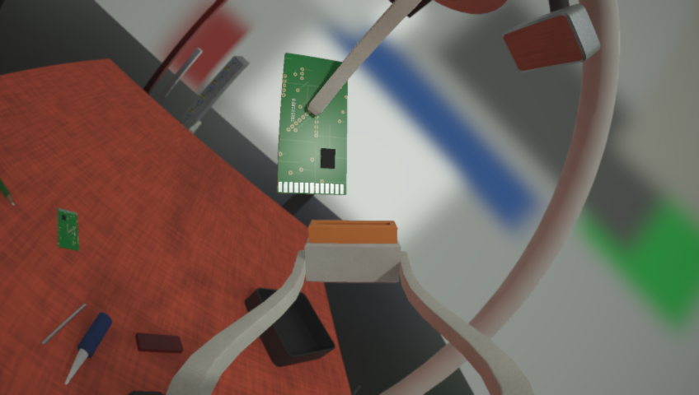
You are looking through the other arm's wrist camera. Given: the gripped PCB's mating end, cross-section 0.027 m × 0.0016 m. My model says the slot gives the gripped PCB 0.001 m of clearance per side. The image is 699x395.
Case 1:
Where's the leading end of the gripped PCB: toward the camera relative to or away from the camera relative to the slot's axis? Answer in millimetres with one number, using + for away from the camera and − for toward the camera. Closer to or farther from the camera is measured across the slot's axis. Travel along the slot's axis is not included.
-5.1
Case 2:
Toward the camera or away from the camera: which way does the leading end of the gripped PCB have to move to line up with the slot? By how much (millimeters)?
away, 5.1 mm
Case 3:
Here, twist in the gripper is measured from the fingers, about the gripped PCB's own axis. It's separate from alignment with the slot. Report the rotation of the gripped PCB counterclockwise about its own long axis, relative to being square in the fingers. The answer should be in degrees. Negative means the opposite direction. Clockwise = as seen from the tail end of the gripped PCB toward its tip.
9
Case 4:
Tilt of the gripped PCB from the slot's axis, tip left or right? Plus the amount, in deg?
left, 1°
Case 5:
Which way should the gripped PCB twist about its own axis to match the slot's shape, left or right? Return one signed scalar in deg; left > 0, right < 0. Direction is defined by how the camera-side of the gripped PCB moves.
24
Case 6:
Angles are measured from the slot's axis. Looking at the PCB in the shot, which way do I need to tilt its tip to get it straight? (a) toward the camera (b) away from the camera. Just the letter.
b
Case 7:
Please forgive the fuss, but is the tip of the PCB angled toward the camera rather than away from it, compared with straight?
Yes
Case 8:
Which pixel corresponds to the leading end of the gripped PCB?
(312, 194)
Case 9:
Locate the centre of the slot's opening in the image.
(353, 223)
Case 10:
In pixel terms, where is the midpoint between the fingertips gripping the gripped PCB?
(310, 113)
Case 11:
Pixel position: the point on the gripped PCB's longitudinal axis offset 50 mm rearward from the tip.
(316, 71)
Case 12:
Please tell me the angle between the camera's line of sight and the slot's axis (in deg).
74°
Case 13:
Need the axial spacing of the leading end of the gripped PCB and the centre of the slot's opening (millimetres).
12.9 mm
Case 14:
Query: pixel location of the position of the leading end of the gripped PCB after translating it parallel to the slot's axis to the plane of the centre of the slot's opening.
(313, 227)
